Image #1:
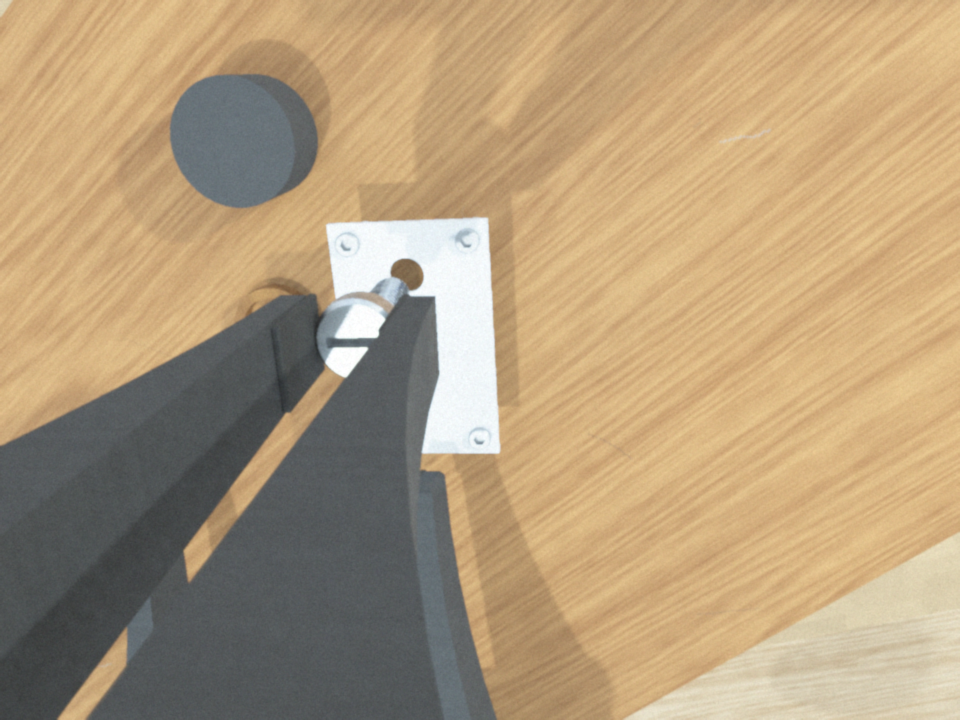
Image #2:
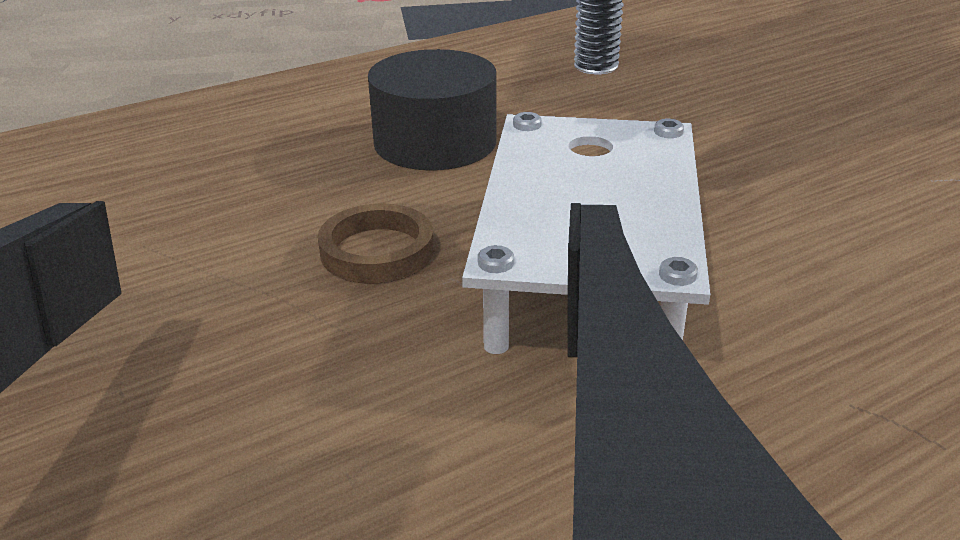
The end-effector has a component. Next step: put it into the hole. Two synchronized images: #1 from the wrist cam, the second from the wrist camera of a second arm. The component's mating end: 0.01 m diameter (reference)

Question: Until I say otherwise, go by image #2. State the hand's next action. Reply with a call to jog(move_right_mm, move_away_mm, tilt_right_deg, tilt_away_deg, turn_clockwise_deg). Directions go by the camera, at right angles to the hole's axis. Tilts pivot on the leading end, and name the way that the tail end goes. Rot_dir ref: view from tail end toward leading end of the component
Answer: jog(-0.1, -0.1, 0, 0, 0)
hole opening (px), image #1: (406, 275)
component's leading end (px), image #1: (392, 295)
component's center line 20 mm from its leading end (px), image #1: (373, 319)
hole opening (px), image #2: (590, 146)
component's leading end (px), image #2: (596, 66)
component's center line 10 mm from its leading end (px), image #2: (598, 21)
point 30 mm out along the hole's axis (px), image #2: (598, 18)
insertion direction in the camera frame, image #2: [0.01, 0.82, 0.57]
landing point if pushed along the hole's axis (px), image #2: (591, 146)
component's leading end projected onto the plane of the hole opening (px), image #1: (406, 275)
